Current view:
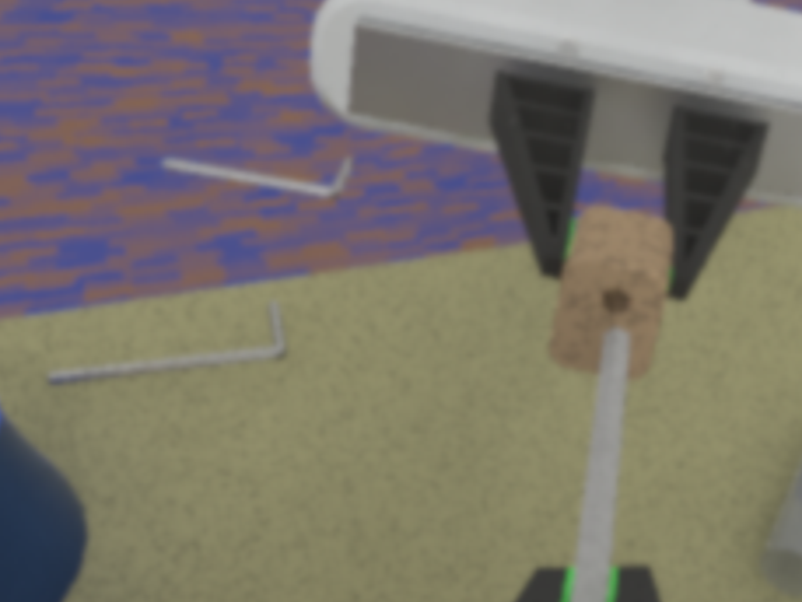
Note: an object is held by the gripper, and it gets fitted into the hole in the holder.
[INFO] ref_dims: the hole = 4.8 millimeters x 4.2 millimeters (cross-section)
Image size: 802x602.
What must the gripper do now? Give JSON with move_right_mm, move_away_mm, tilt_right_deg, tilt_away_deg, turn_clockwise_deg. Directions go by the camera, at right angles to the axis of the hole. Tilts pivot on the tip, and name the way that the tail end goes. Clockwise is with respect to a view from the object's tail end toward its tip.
{"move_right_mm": -1.2, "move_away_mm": 1.0, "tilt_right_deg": -2, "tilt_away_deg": 0, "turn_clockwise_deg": 10}
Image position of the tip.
(617, 338)
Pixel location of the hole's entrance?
(615, 303)
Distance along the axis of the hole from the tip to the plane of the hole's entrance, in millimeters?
11 mm
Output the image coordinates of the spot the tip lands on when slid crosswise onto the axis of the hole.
(607, 342)
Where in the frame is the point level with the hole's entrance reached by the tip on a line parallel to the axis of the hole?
(624, 299)
